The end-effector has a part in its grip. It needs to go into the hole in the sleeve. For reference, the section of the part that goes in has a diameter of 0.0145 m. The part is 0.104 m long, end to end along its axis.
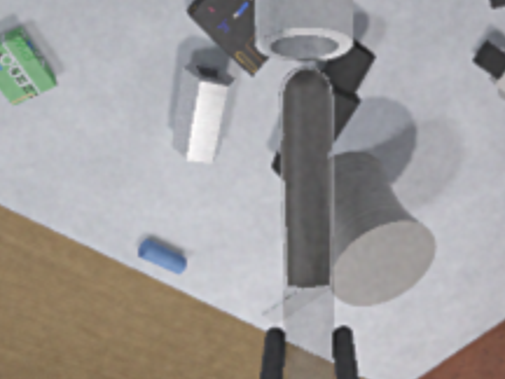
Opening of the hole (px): (304, 47)
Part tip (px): (305, 67)
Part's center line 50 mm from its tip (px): (307, 258)
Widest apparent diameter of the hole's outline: 69 px
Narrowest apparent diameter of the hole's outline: 23 px
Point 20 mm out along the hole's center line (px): (305, 135)
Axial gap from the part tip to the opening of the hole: 0.15 cm
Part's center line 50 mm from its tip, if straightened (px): (307, 258)
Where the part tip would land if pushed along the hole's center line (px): (304, 61)

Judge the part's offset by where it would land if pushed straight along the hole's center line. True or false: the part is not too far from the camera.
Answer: False
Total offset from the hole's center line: 1.08 cm
